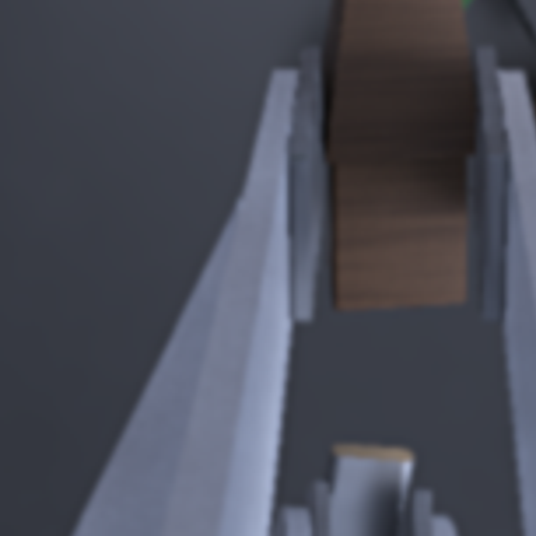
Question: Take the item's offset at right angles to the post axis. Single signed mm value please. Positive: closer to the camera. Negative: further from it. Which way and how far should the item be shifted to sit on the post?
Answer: 5.8
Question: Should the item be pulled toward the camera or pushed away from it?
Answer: pulled
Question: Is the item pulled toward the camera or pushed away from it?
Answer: pushed
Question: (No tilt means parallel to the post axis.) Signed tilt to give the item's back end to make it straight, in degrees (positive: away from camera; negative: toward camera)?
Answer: +2°
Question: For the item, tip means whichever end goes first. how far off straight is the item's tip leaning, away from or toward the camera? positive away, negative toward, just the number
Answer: +2°
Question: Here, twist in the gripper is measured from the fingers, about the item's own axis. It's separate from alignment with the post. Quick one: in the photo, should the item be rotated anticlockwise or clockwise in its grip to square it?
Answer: It should be rotated clockwise in its grip.
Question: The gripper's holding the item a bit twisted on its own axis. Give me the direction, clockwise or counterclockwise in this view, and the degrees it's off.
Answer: Counterclockwise, 7°
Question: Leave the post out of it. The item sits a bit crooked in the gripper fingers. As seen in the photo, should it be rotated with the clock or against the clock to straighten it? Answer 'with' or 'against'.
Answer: with
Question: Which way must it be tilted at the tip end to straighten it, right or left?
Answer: left
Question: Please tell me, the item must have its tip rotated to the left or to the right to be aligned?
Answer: To the left.
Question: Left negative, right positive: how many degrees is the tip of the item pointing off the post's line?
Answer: 10°
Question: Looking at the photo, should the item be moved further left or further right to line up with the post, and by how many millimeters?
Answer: Further right, 1.0 mm
